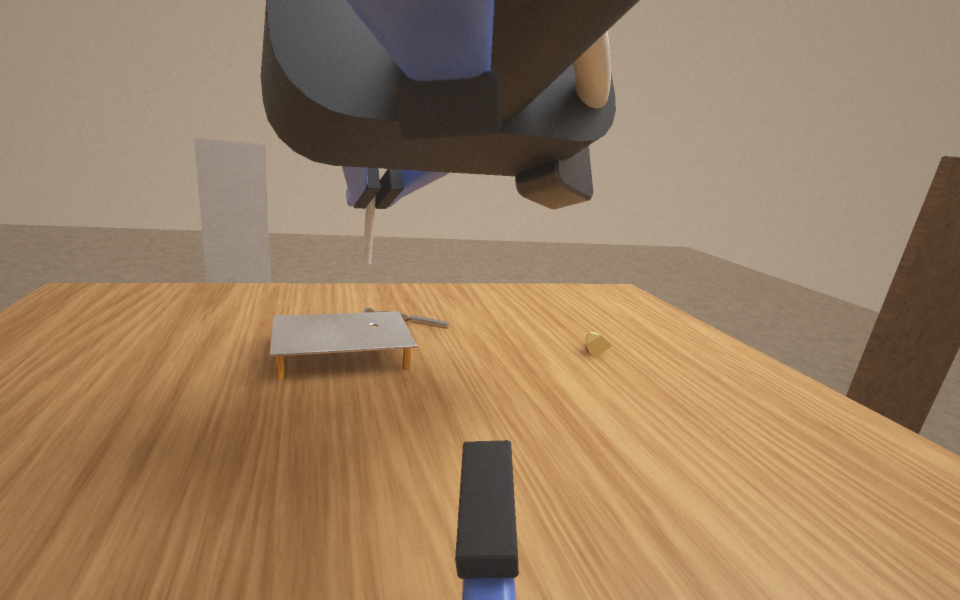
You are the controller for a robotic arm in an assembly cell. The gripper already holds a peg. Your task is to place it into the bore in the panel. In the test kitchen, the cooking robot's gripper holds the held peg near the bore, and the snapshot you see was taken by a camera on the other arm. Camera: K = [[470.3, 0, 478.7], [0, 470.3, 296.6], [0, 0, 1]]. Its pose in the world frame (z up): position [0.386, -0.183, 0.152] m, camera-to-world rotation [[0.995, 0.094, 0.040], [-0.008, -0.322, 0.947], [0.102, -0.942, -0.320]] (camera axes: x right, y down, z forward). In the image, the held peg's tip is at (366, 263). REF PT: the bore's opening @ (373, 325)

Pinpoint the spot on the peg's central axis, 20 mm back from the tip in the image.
(368, 234)

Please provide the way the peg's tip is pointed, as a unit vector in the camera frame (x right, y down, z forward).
[-0.15, 0.93, 0.33]

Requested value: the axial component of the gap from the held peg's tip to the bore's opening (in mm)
43.4

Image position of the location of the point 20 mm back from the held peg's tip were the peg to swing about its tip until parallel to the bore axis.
(367, 234)

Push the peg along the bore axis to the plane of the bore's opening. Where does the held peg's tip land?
(364, 321)

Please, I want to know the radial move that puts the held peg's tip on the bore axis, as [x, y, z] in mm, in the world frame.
[7.3, -5.1, 0.0]

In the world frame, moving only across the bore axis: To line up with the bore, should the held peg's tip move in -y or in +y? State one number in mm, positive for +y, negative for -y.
-5.1

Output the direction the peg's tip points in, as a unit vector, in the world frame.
[-0.04, 0.02, -1.00]

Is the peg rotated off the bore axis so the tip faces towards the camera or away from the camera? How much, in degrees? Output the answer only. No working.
1° away

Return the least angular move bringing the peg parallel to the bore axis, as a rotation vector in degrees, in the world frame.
[-1, -3, 0]

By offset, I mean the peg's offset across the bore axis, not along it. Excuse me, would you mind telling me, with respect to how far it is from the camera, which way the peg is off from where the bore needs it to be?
Too far from the camera

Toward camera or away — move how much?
6.5 mm toward the camera.

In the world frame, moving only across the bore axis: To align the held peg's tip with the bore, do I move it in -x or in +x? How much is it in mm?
7.3 mm +x

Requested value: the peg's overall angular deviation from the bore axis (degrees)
3
